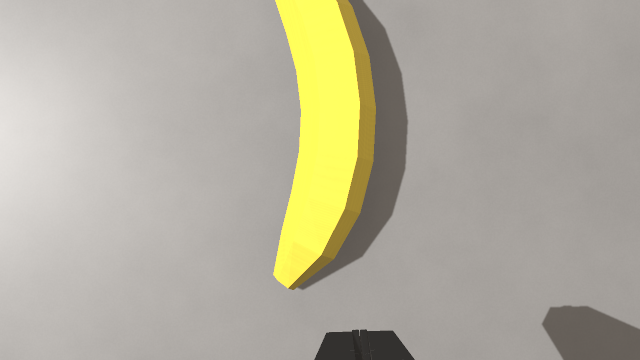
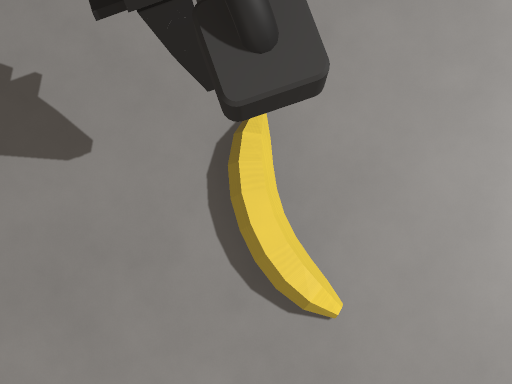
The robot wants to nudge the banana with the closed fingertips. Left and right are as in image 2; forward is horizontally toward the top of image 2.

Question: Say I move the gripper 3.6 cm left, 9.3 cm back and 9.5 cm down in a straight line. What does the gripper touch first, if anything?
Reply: Nothing
